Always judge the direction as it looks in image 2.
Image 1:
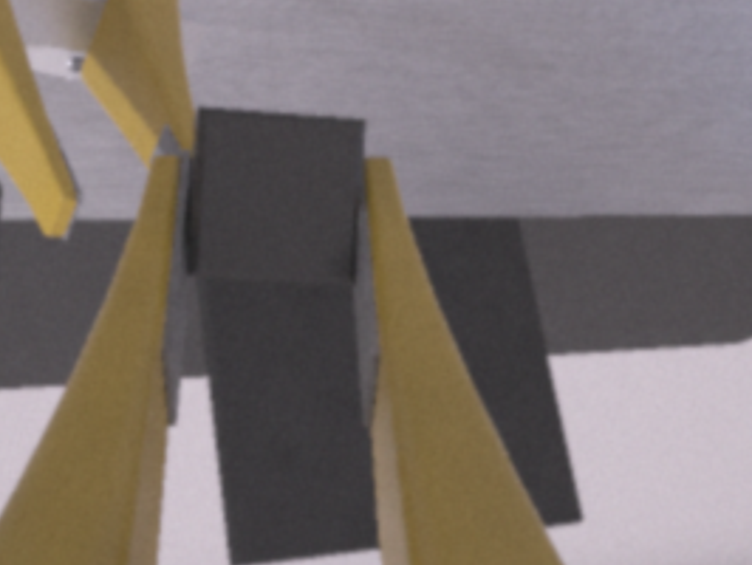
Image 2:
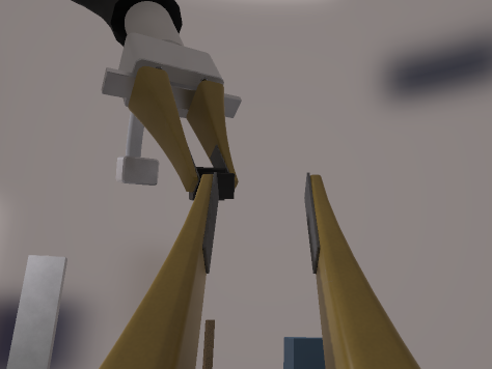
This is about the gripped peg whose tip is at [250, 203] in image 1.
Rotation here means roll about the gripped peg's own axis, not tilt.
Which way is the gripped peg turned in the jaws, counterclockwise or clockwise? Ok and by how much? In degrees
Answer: Counterclockwise, 3 degrees

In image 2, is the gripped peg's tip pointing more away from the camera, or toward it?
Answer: Toward
